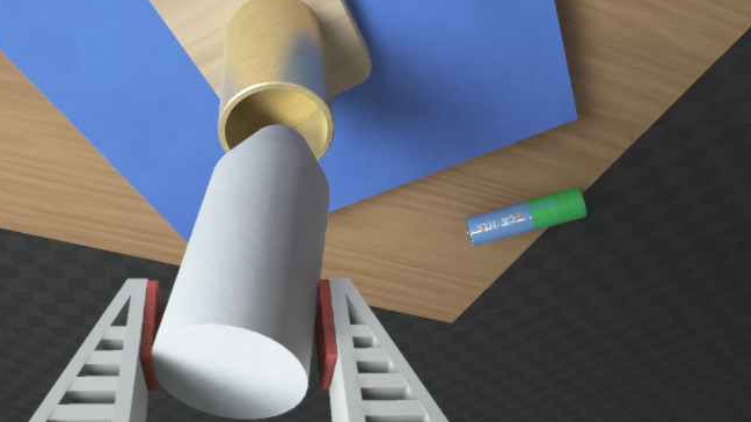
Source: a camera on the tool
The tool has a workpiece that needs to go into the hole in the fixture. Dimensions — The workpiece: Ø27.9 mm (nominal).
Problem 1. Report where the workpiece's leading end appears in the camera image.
(279, 151)

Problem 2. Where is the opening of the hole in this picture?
(276, 133)

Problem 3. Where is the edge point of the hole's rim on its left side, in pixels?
(224, 134)

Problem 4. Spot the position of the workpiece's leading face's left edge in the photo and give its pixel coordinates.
(249, 149)

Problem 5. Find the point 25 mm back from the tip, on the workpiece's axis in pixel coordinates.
(264, 215)

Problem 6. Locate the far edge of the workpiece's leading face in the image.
(279, 175)

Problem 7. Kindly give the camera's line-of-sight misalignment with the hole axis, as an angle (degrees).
38

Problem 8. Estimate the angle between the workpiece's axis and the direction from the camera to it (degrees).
35

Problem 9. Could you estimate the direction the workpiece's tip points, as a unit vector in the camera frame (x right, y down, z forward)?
[0.15, -0.71, 0.69]

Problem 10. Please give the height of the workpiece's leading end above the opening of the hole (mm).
18.2

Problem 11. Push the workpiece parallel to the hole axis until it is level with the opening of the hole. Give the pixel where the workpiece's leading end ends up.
(278, 107)

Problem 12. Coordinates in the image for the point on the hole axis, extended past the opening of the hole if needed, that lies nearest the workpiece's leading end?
(276, 177)

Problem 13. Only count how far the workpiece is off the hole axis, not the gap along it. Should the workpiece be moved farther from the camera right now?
Yes

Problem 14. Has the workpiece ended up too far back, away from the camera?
No

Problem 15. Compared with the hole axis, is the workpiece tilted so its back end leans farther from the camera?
No
